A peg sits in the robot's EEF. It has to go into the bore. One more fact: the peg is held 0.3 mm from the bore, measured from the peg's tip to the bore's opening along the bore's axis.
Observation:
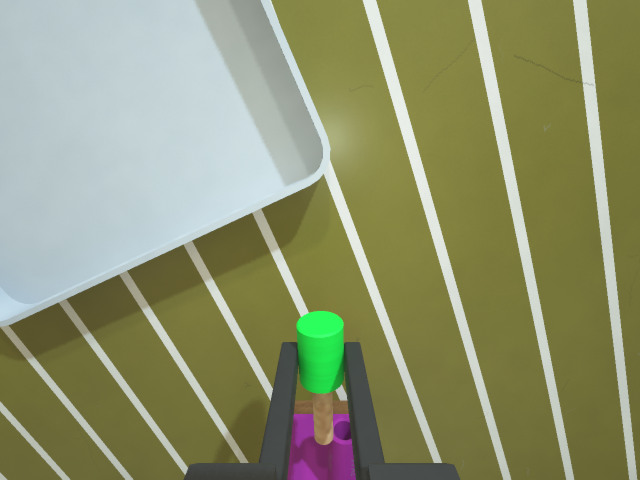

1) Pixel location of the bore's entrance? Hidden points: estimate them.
[344, 428]
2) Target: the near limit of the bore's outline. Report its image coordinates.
[344, 438]
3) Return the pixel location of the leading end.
[323, 435]
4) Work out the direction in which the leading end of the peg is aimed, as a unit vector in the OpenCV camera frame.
[0.03, 0.96, 0.28]
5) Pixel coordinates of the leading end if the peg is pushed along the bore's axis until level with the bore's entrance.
[323, 436]
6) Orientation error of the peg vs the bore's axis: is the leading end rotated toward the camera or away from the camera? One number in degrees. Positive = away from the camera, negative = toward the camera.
-1
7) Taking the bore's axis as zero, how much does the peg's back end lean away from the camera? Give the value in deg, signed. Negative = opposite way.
+1
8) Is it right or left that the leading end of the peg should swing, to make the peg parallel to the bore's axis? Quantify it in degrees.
2 deg left
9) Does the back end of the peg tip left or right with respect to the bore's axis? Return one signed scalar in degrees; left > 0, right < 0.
+2
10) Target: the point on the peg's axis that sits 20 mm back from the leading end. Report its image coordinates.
[322, 387]
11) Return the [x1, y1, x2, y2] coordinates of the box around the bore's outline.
[333, 419, 355, 438]
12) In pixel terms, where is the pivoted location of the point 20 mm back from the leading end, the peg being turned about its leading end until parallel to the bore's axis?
[324, 388]
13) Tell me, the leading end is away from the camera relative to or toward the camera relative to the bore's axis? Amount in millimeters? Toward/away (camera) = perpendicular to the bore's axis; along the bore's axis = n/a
3.4 mm toward
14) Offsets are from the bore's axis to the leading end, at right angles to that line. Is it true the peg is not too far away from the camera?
Yes
